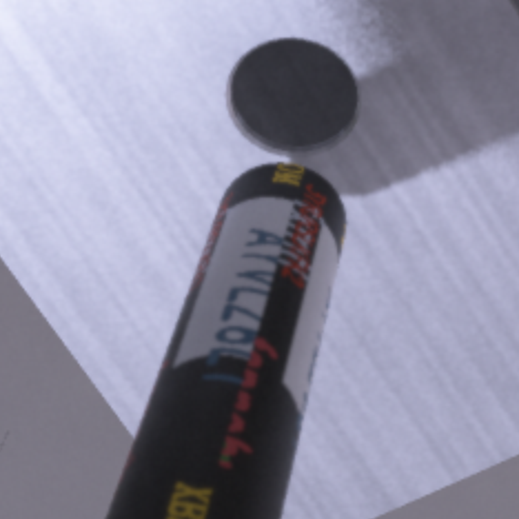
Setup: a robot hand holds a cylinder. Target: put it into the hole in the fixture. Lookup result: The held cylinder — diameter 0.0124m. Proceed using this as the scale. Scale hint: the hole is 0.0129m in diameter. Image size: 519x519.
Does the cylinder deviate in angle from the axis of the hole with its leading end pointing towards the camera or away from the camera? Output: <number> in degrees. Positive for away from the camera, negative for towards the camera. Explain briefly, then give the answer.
If it were straight, the cylinder would be seen about 33° from end-on
It's seen about 29° from end-on
Its back end leans 33 - 29 = 4° towards the camera, so its leading end points away from the camera
Answer: 4
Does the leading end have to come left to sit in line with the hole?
yes
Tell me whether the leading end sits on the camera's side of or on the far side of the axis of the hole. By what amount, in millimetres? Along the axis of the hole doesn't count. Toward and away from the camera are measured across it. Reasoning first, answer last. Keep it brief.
Leading end at (284, 213), hole at (293, 98)
Gap along the axis ≈ 10.6 mm
Pushed straight in, it lands at (297, 157)
Its miss has a component of 56.7 px away from the camera
Scale that way ≈ 8.64 px/mm
Offset = 56.7 / 8.64 = 6.6 mm
Answer: far side, 6.6 mm
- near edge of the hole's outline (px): (306, 42)
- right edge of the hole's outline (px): (355, 112)
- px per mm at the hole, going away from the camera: 8.7
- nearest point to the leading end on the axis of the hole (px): (280, 152)
